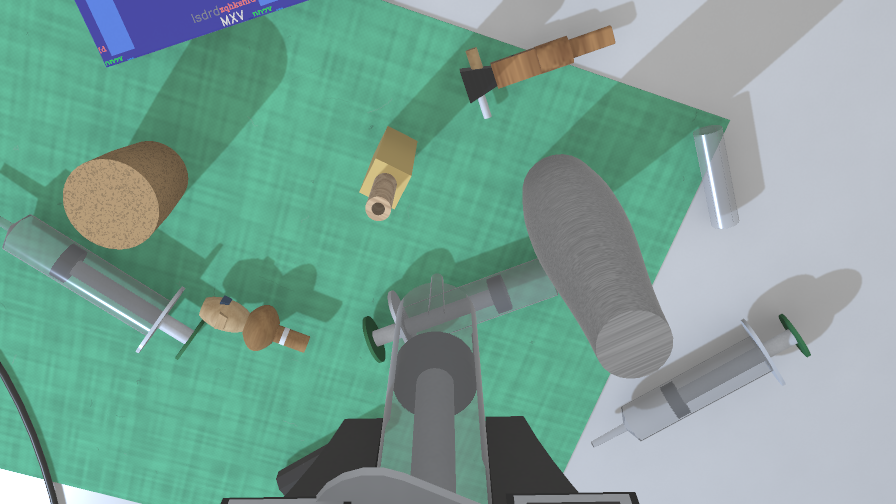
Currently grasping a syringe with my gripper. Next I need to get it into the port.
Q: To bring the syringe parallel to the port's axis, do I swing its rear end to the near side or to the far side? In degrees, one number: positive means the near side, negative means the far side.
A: 1

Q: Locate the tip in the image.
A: x=437, y=278

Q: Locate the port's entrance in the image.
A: x=378, y=208

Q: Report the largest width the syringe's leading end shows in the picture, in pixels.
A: 12

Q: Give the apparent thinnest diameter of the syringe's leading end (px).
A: 11

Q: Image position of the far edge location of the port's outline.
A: x=377, y=215

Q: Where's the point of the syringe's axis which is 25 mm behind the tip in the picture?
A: x=436, y=328

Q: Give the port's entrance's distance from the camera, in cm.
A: 22.4 cm

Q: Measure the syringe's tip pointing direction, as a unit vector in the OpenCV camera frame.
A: [-0.01, -0.39, 0.92]

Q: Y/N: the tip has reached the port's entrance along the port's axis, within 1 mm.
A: No

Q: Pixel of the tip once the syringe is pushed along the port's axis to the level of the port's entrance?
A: x=439, y=215
